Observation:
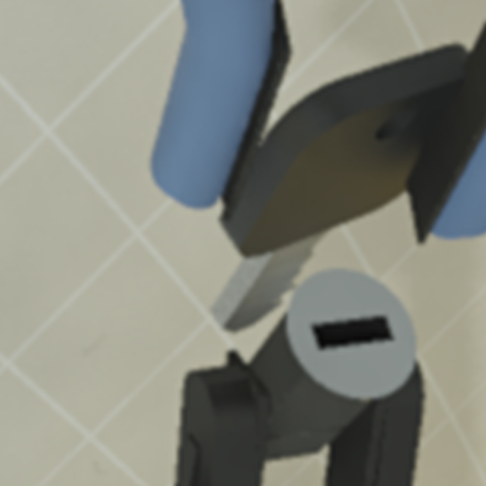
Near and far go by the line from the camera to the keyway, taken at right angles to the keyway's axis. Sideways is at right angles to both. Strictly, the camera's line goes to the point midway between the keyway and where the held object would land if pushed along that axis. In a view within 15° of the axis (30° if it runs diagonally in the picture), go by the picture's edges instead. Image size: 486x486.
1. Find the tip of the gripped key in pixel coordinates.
(237, 320)
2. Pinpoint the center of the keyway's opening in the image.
(352, 332)
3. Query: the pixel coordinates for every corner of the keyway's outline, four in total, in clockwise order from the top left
(309, 324), (386, 314), (394, 340), (318, 350)
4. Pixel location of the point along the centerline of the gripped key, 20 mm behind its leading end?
(312, 213)
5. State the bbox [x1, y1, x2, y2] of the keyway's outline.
[309, 314, 394, 350]
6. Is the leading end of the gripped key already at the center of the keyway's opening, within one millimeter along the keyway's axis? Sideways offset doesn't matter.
yes
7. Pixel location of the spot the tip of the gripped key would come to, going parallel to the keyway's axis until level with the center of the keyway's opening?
(236, 321)
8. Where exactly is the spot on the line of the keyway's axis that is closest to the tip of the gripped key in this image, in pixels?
(353, 331)
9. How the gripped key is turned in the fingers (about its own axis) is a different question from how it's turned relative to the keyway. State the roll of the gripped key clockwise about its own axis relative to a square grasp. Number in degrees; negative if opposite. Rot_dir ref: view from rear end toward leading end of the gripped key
-30
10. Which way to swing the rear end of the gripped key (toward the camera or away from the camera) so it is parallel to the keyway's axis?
toward
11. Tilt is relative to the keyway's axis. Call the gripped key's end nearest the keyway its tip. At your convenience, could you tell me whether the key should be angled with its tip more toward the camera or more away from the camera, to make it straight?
Away
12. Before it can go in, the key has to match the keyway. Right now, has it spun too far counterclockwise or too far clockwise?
counterclockwise
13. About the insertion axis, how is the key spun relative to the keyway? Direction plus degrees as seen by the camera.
CCW 15°
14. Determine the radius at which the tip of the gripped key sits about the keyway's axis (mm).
12
